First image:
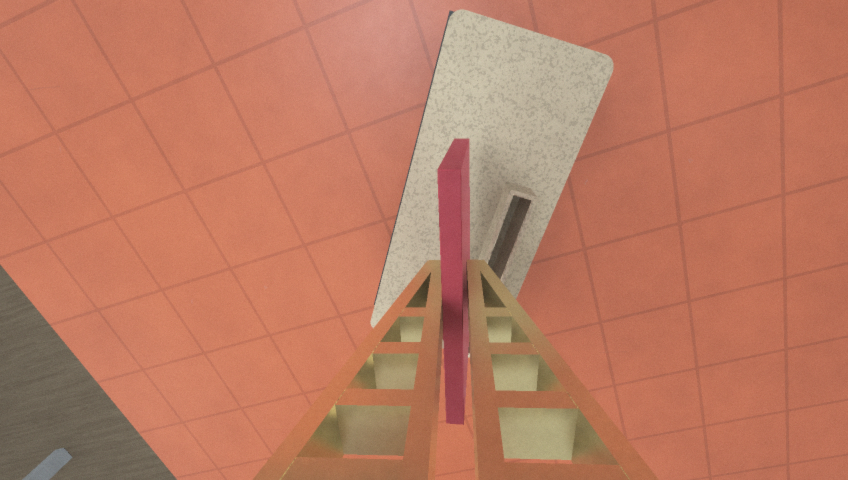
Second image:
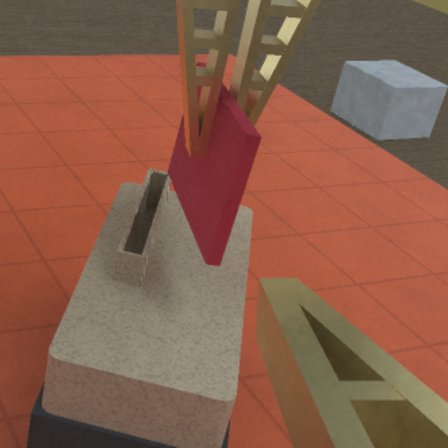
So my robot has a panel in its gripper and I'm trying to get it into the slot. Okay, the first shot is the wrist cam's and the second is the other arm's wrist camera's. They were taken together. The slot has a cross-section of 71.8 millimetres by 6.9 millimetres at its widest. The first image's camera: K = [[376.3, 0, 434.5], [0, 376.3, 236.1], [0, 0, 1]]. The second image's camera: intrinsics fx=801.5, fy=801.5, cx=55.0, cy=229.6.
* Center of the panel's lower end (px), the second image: (190, 214)
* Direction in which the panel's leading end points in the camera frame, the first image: [0.12, -0.38, 0.92]
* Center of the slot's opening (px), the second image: (147, 208)
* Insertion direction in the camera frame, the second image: [-0.11, 0.86, 0.49]
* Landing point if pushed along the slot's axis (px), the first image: (462, 229)
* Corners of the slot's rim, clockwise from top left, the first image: (513, 195), (531, 200), (470, 354), (455, 350)
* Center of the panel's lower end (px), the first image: (462, 240)
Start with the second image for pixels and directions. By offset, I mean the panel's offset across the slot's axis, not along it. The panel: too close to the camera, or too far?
Too close
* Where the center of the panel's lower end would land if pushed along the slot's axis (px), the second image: (185, 239)
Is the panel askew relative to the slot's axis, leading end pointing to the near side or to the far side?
Near side
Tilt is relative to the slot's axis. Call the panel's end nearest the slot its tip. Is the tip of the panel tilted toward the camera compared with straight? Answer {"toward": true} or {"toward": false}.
{"toward": true}
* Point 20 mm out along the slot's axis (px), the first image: (495, 309)
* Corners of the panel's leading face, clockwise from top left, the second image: (167, 172), (178, 174), (219, 266), (205, 264)
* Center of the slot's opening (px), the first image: (490, 282)
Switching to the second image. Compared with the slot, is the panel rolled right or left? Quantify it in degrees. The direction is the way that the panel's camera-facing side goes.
18° right
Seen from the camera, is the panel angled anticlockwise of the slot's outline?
Yes
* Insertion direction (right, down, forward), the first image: [0.06, -0.37, 0.93]
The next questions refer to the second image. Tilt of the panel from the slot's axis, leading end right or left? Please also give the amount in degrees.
4° left
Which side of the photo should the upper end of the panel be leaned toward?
The left.
